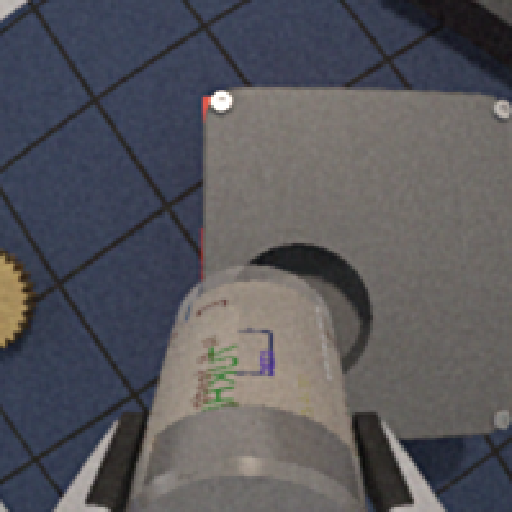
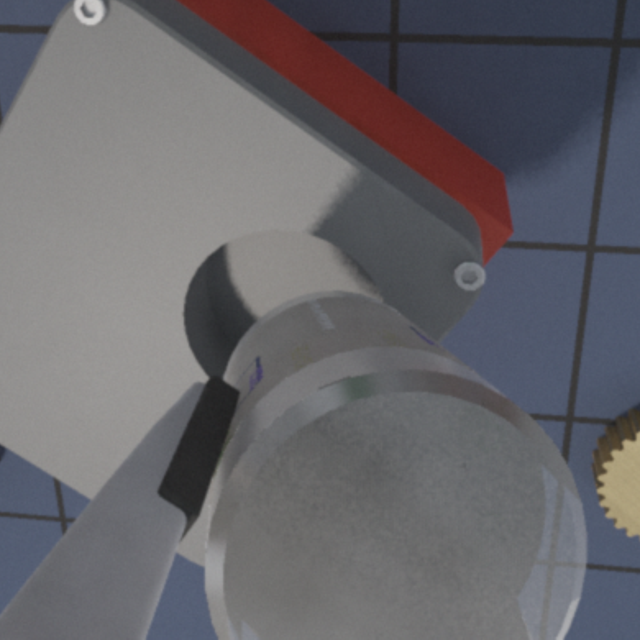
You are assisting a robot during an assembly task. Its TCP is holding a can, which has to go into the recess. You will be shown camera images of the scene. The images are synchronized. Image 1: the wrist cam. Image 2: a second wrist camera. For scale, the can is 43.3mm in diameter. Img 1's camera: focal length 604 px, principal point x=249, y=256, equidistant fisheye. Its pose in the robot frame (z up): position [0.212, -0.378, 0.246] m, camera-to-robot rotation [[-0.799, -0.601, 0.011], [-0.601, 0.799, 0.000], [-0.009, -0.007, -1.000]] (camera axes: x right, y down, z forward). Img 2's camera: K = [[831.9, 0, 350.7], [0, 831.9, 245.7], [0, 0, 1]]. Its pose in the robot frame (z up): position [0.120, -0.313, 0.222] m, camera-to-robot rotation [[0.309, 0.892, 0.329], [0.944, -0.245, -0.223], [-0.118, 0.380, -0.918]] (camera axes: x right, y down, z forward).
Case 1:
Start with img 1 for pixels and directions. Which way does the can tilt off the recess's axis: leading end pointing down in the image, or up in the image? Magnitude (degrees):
23° up
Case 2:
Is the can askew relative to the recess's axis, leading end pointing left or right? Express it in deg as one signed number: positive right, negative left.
1
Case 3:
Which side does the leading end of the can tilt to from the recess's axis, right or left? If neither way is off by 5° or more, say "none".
none
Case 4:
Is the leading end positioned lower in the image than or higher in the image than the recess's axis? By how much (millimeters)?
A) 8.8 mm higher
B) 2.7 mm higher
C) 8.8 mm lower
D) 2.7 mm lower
D
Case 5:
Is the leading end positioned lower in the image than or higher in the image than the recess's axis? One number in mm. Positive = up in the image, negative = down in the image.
-2.7
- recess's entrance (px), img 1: x=298, y=318
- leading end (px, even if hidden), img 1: x=253, y=334
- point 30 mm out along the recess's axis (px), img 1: x=307, y=329
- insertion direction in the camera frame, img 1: [0.01, 0.01, 1.00]
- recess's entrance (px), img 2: x=285, y=327
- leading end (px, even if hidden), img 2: x=331, y=397
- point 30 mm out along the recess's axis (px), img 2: x=254, y=403
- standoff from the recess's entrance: 17.7 mm
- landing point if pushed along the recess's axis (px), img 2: x=342, y=353
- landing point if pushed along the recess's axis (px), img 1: x=253, y=327
